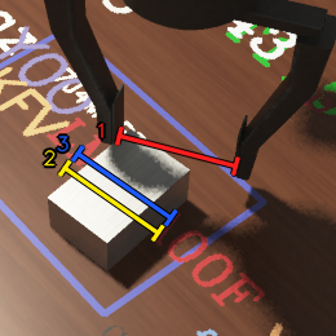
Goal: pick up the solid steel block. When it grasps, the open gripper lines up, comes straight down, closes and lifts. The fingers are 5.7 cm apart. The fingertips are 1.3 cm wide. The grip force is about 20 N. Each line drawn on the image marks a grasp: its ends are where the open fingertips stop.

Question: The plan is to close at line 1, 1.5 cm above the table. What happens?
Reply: It slips out as the fingers close.
